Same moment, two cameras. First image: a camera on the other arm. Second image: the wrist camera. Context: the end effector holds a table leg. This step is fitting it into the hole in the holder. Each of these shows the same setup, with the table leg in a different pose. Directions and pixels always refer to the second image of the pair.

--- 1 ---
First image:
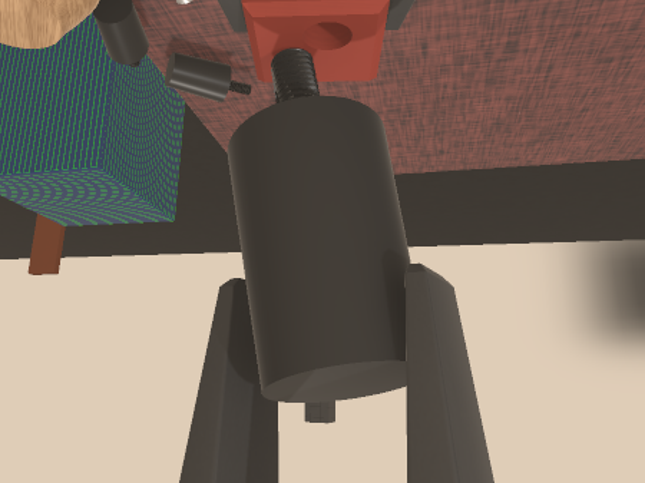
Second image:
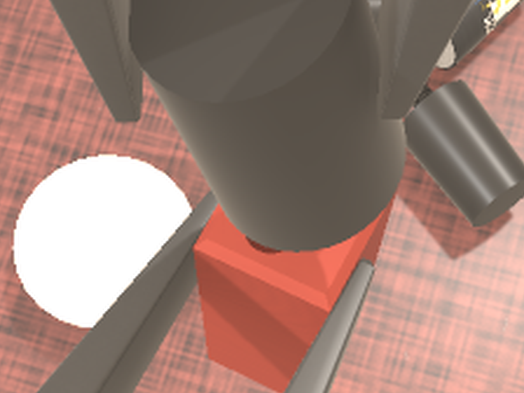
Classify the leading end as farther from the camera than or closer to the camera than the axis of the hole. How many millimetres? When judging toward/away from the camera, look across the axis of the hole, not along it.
Farther, 4 mm
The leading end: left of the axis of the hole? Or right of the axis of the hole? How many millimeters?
Right, 10 mm
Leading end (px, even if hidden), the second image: (328, 209)
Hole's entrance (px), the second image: (271, 228)

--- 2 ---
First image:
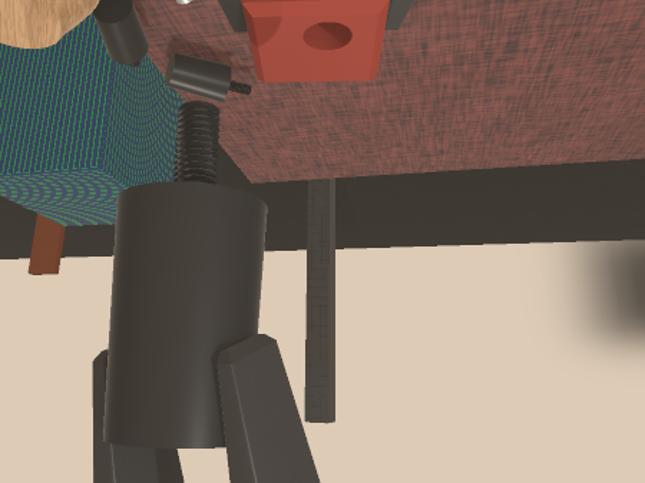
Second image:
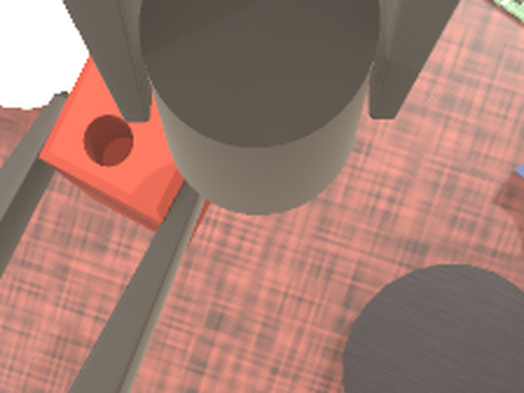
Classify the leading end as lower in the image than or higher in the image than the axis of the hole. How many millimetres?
Lower, 3 mm
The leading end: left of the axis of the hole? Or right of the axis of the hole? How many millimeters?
Right, 32 mm
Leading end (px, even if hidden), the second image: (261, 144)
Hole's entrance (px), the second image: (108, 140)

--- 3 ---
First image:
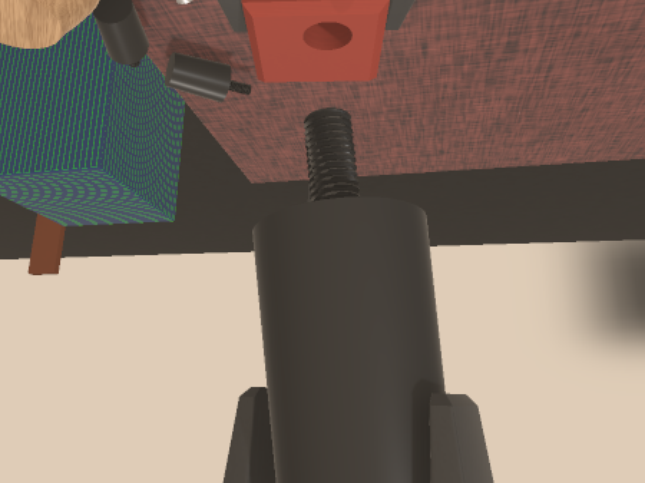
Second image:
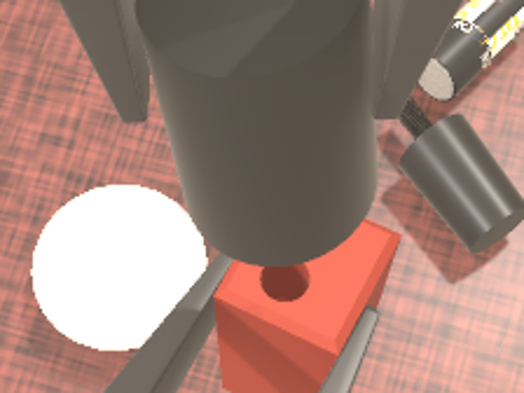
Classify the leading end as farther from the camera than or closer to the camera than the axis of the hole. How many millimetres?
0 mm
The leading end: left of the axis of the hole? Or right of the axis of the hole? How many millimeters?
0 mm
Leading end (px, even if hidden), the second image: (288, 238)
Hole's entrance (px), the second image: (285, 278)

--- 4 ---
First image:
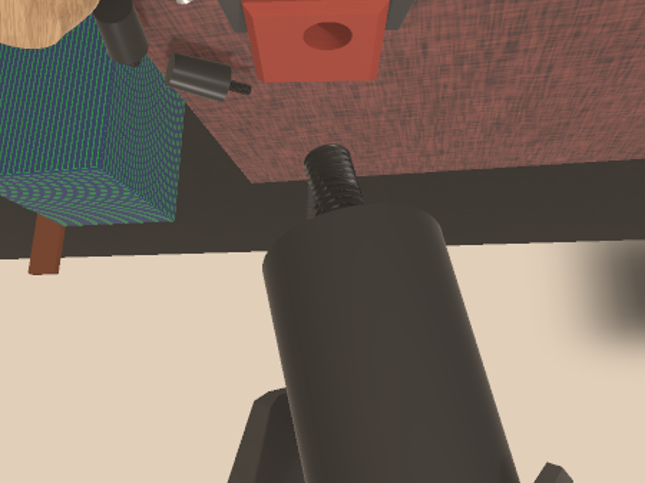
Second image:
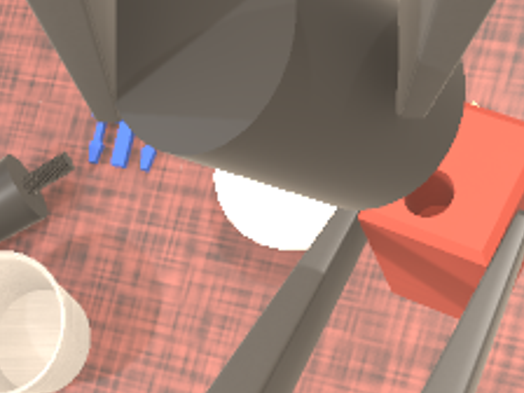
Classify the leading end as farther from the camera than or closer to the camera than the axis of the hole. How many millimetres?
Farther, 2 mm
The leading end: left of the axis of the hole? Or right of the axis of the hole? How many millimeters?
Right, 2 mm
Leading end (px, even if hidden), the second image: (423, 131)
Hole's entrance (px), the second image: (428, 193)
